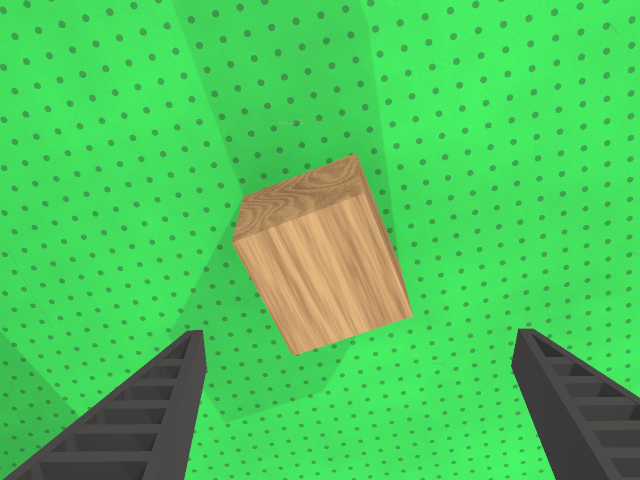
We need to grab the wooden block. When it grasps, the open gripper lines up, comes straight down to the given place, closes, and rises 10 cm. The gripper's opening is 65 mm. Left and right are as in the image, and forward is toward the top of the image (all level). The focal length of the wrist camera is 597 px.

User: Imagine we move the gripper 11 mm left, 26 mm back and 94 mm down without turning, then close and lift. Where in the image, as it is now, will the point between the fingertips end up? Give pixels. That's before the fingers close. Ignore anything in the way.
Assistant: (309, 246)

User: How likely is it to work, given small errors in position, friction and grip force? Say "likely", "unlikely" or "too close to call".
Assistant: likely
